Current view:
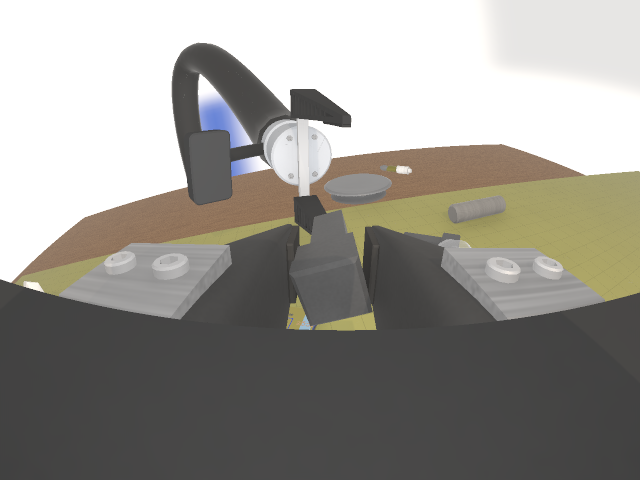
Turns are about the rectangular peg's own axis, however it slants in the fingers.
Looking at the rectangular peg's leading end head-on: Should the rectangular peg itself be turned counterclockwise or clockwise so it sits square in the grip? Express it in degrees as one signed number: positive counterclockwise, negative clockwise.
17
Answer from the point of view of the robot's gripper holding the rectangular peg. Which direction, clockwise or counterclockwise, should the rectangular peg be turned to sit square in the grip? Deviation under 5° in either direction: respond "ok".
Clockwise
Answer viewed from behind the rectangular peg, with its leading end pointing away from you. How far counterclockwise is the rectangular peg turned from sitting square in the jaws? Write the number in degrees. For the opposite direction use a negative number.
17
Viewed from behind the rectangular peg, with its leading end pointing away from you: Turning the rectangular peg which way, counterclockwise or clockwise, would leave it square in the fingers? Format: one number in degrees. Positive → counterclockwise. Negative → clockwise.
-17
